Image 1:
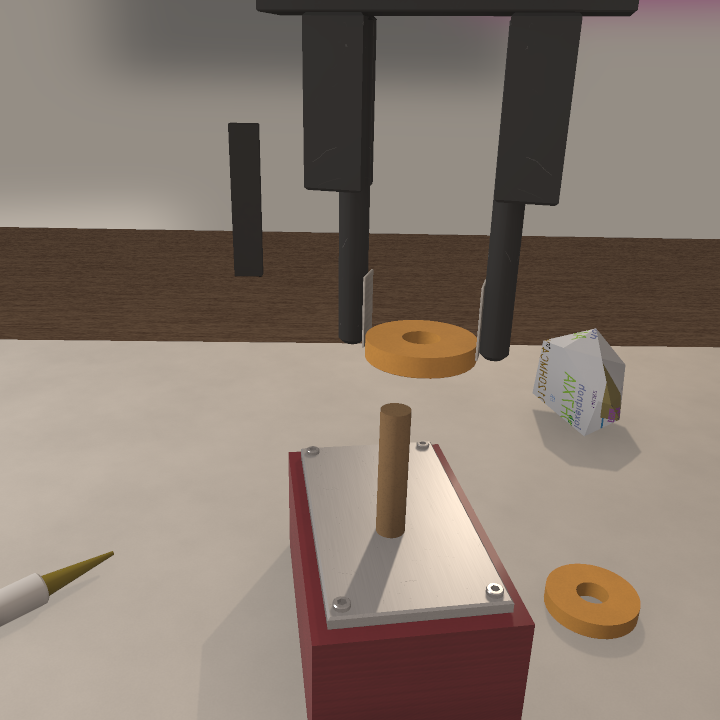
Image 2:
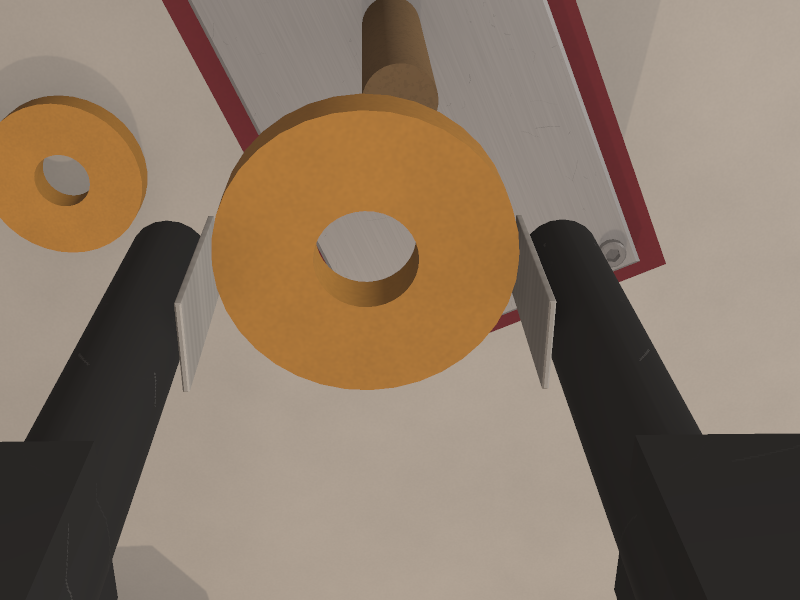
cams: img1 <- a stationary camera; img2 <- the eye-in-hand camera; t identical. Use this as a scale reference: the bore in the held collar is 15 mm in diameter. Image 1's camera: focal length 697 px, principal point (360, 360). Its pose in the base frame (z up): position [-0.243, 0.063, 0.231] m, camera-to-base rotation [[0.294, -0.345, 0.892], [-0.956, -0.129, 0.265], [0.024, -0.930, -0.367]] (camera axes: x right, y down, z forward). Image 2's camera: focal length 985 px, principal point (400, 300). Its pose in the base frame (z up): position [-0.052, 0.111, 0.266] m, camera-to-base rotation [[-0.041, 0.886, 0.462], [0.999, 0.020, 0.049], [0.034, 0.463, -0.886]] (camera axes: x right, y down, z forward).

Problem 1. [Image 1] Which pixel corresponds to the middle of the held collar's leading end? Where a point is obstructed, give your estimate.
(420, 357)

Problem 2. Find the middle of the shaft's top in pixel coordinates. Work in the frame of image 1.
(396, 409)

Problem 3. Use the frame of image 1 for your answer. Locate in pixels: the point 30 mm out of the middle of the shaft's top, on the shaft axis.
(399, 335)

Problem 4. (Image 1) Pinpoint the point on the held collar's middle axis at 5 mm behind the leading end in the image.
(420, 345)

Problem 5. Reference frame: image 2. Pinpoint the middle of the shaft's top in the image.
(400, 101)

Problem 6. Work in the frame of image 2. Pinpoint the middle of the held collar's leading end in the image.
(365, 236)

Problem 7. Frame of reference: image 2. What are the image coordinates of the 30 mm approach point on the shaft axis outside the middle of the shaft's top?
(408, 167)

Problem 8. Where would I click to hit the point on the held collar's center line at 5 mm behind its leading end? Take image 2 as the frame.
(366, 250)

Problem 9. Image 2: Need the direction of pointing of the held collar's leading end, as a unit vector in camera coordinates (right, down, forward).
[-0.03, -0.46, 0.89]

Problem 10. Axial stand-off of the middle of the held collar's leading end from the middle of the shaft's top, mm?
16.3 mm

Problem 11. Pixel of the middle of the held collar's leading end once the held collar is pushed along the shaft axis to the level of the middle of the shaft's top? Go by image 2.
(365, 196)

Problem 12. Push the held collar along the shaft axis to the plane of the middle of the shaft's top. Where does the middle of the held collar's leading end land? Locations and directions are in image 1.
(418, 395)

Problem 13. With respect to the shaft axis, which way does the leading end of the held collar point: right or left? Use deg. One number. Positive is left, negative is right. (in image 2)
0

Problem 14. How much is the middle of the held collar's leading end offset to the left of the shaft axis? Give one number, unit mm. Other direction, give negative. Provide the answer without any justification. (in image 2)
6.4

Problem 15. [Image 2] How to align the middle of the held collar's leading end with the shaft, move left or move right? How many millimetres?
Right, 6.4 mm

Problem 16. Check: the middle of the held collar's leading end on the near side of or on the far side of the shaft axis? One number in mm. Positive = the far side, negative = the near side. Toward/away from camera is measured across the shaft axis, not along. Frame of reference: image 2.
15.4

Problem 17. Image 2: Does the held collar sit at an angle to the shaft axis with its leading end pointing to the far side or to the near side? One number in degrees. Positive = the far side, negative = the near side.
0
